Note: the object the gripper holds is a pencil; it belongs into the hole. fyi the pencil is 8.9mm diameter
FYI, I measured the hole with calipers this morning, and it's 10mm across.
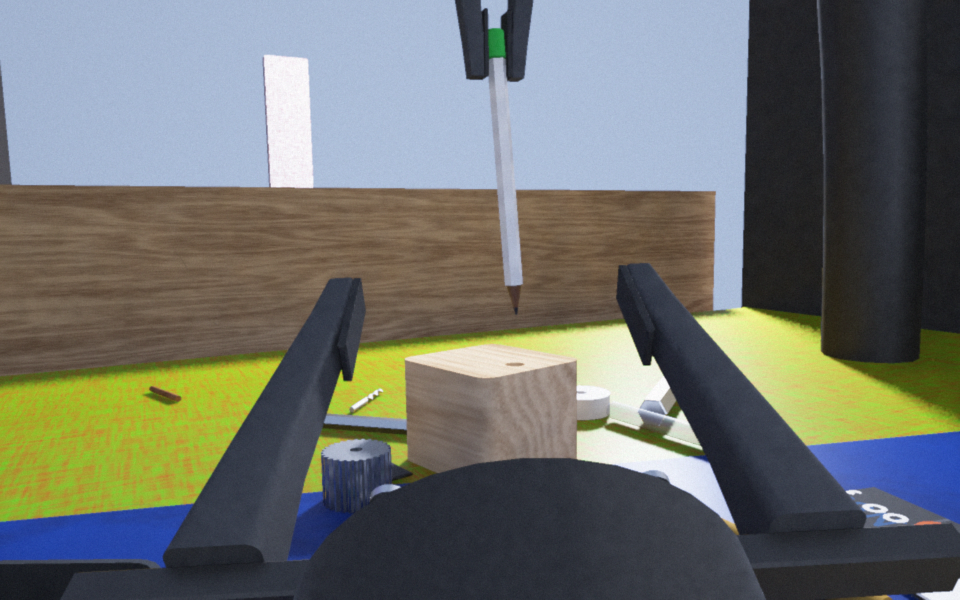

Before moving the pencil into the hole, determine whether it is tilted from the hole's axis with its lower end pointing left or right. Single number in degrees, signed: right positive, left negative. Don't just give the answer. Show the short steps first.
Lower end at (516, 314)
50 mm back along its center line: (508, 212)
If it were straight, that would be at (515, 211)
The difference has a component of 6.9 px left
At about 2.08 px/mm, that's 6.9 / 2.08 = 3.3 mm
Its top leans asin(3.3 / 50) = 4° that way, so its lower end points right
=> 4

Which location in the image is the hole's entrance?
(514, 364)

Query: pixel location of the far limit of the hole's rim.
(514, 362)

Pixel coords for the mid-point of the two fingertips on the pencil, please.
(495, 78)

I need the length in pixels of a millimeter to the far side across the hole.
0.4

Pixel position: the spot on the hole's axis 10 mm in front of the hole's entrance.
(514, 344)

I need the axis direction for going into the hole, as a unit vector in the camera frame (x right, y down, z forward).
[0.02, 0.99, 0.12]

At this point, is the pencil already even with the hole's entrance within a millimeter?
No

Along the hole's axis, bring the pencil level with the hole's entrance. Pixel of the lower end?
(516, 365)

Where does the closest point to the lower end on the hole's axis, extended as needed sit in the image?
(514, 314)
